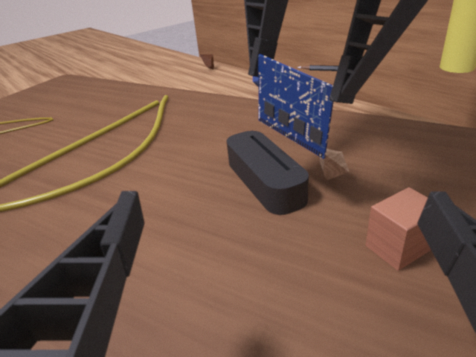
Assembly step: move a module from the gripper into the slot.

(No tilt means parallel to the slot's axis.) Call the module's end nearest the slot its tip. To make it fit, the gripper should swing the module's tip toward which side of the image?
Right
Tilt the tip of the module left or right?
Right
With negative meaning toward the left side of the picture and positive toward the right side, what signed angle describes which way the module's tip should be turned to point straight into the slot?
+3°
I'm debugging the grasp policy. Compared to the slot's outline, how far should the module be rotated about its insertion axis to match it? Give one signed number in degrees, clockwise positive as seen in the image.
15°
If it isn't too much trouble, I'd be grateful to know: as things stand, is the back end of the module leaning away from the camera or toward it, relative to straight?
Toward
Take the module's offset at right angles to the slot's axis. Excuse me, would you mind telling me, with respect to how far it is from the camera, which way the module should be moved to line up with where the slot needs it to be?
Farther from the camera
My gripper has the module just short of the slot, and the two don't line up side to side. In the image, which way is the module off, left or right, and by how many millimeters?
Right, 15.8 mm
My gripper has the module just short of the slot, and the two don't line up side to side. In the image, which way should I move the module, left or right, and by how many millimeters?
Left, 15.8 mm
